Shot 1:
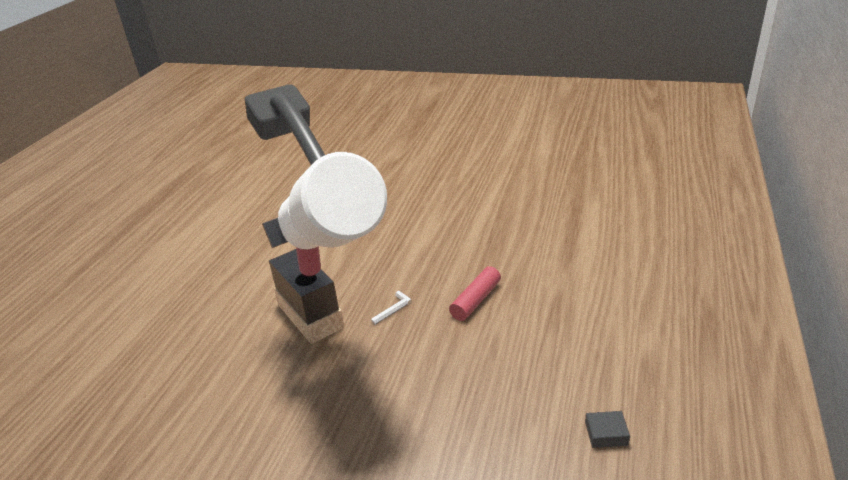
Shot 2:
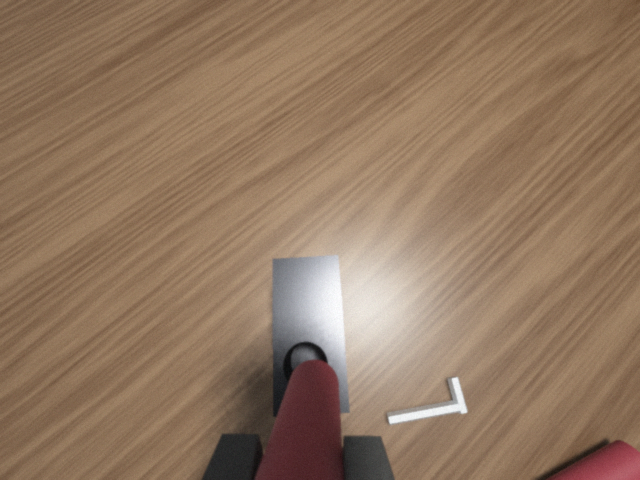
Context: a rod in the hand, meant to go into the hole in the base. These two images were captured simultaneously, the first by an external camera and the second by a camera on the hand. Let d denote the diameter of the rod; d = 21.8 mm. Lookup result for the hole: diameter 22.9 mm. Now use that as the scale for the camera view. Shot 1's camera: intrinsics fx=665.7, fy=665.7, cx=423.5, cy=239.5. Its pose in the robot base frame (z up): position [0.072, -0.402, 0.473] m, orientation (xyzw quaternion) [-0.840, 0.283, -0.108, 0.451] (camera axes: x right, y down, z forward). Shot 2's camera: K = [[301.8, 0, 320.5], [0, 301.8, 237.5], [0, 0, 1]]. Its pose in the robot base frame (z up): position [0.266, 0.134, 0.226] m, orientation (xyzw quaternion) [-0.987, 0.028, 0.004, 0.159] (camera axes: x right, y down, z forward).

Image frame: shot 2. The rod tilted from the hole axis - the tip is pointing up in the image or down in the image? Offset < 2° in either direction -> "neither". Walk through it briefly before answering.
Tip at (314, 384)
50 mm back along its center line: (303, 459)
If it were straight, that would be at (307, 410)
The difference has a component of 50.6 px down in the image
At about 4.11 px/mm, that's 50.6 / 4.11 = 12.3 mm
Its rear end leans asin(12.3 / 50) = 14° that way, so its tip points up in the image
So: up
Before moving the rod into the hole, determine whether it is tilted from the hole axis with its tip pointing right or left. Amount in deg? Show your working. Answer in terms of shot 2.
Tip at (314, 384)
50 mm back along its center line: (303, 459)
If it were straight, that would be at (307, 410)
The difference has a component of 3.7 px left
At about 3.56 px/mm, that's 3.7 / 3.56 = 1.0 mm
Its rear end leans asin(1.0 / 50) = 1° that way, so its tip points right
So: right, 1°
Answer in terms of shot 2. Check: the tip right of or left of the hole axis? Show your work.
Tip at (314, 384), hole at (305, 365)
Gap along the axis ≈ 17.1 mm
Pushed straight in, it lands at (315, 379)
Its miss has a component of 10.2 px right
Scale that way ≈ 2.0 px/mm
Offset = 10.2 / 2.0 = 5.1 mm
So: right
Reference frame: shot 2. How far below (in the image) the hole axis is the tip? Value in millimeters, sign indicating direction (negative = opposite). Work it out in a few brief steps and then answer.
Tip at (314, 384), hole at (305, 365)
Gap along the axis ≈ 17.1 mm
Pushed straight in, it lands at (315, 379)
Its miss has a component of 14.1 px down in the image
Scale that way ≈ 2.18 px/mm
Offset = 14.1 / 2.18 = 6.5 mm
So: 6.5
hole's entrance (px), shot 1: (305, 279)
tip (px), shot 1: (310, 267)
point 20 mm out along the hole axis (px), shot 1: (302, 263)
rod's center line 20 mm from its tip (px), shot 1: (308, 254)
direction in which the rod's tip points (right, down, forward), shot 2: [0.04, 0.07, 1.00]
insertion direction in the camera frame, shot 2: [0.02, 0.31, 0.95]
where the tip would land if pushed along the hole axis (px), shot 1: (313, 280)
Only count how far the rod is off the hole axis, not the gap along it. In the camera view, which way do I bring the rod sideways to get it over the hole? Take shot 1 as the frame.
To the left
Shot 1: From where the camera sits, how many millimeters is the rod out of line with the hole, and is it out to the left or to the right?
6.7 mm, to the right
